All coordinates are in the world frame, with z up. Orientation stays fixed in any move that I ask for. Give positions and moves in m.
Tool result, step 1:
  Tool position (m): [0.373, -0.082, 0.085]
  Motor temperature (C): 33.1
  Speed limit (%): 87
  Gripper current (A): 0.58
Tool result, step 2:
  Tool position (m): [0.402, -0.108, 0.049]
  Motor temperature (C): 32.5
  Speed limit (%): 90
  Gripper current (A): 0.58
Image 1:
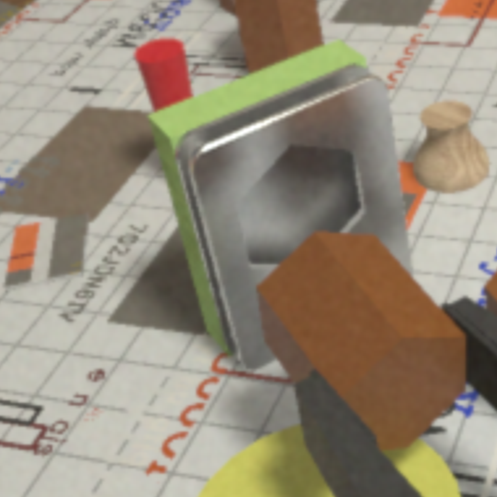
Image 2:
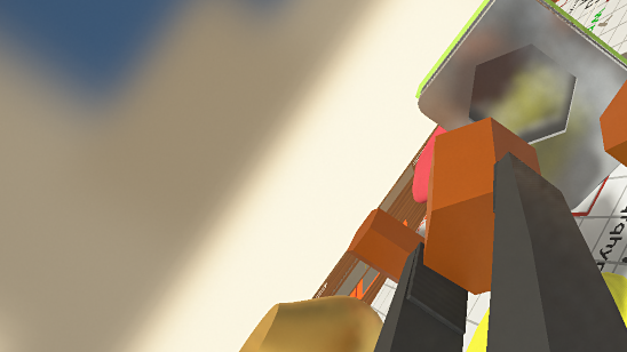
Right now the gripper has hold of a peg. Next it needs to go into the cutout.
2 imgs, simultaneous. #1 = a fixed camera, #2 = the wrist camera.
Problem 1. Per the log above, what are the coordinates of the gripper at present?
[0.402, -0.108, 0.049]

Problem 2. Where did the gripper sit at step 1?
[0.373, -0.082, 0.085]
